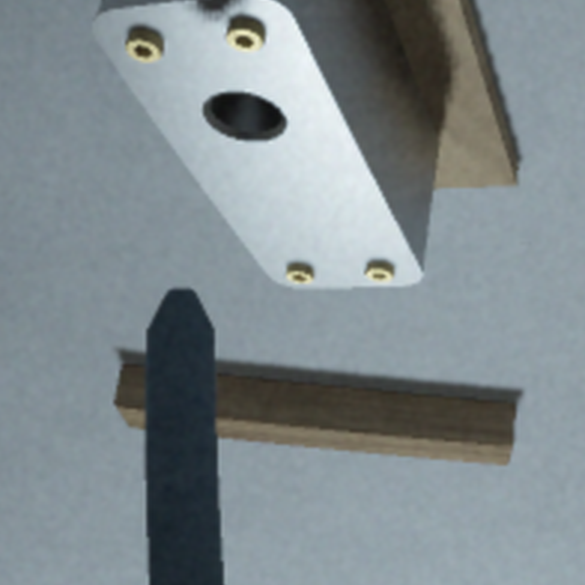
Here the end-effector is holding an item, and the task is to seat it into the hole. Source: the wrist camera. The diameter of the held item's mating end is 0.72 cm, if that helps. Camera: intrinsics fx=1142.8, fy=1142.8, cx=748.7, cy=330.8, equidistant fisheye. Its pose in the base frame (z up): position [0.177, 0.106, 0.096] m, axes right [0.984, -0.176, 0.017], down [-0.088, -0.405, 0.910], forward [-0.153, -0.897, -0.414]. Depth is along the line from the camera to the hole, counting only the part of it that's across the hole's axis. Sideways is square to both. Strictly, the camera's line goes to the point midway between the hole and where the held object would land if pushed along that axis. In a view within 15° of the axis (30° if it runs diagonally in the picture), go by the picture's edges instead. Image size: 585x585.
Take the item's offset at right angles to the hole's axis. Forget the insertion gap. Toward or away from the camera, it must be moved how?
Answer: Toward the camera
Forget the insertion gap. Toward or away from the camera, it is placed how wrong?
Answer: Too far away from the camera
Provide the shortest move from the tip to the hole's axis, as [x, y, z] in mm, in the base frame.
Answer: [3.2, 0.0, 0.0]
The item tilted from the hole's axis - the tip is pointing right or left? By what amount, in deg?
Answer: 10 degrees left
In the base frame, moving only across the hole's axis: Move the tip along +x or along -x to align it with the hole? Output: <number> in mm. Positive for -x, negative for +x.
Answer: -3
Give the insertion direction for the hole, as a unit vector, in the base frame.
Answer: [0.00, 0.00, -1.00]
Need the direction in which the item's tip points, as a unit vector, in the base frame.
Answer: [-0.18, 0.04, -0.98]
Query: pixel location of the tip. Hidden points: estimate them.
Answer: (181, 295)
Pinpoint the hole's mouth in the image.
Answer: (244, 117)
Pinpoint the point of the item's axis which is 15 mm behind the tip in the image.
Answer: (181, 432)
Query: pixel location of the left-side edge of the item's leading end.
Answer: (165, 294)
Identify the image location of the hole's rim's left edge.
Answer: (209, 108)
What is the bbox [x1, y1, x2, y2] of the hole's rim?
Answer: [208, 95, 280, 138]
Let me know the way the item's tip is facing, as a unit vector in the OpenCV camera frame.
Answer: [-0.20, -0.89, 0.40]
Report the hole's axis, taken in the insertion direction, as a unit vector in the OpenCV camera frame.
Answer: [-0.02, -0.91, 0.41]
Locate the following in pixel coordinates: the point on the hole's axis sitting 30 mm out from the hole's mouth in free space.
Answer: (190, 372)
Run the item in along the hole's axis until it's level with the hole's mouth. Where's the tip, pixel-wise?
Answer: (221, 122)
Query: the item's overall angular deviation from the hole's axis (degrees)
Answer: 11
